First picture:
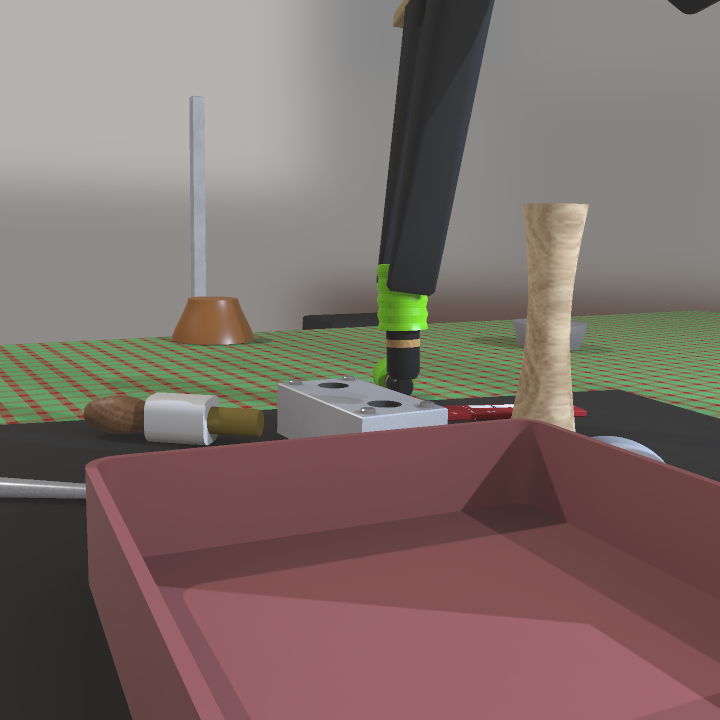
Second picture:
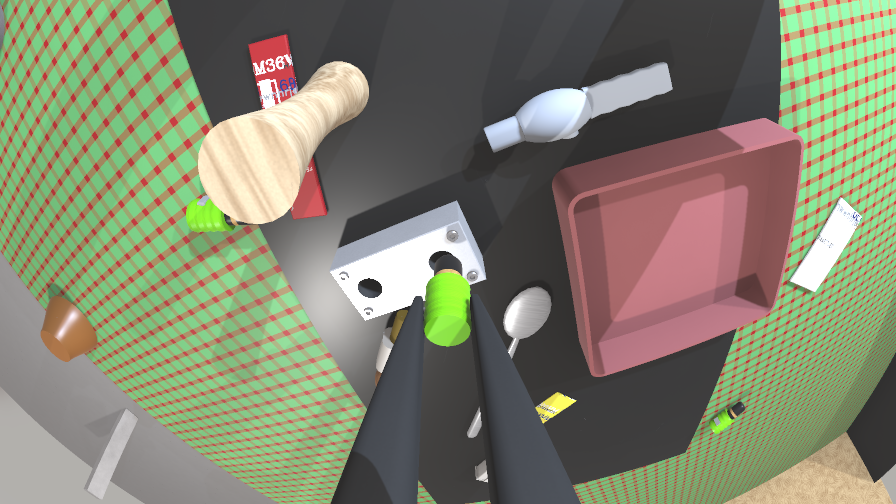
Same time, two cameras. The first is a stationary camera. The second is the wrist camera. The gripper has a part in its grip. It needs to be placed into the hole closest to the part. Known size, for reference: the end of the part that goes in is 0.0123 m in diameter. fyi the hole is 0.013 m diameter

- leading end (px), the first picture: (403, 377)
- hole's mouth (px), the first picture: (384, 403)
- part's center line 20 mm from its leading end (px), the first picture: (402, 323)
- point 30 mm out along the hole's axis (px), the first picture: (386, 323)
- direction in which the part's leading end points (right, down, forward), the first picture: [0.02, 0.99, 0.13]
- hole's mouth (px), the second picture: (442, 262)
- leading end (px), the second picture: (448, 263)
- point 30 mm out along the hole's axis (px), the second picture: (443, 303)
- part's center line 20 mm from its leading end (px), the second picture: (447, 293)
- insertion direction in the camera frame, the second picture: [-0.02, -0.55, 0.84]
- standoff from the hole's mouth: 10.3 mm
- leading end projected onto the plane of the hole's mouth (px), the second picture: (447, 250)
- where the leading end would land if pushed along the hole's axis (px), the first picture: (402, 405)
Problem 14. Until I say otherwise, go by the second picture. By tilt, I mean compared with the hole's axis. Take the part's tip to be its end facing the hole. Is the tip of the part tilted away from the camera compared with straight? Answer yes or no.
no
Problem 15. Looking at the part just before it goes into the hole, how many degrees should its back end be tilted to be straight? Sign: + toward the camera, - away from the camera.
+2°
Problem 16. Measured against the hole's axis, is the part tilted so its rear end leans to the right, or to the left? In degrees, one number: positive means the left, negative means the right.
+2
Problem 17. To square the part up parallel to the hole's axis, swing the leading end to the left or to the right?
left
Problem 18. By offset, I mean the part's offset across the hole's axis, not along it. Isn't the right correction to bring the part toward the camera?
No
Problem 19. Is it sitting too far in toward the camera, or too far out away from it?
Too far in toward the camera
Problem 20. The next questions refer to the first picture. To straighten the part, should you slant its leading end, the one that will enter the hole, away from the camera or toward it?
away
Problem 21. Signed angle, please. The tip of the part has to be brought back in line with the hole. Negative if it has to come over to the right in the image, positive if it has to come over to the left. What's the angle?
3°
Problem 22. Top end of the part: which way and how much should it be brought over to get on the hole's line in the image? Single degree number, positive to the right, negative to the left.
3°
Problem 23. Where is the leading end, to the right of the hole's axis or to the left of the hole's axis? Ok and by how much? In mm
6.7 mm right
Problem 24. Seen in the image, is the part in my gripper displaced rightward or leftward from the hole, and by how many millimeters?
Rightward, 6.7 mm
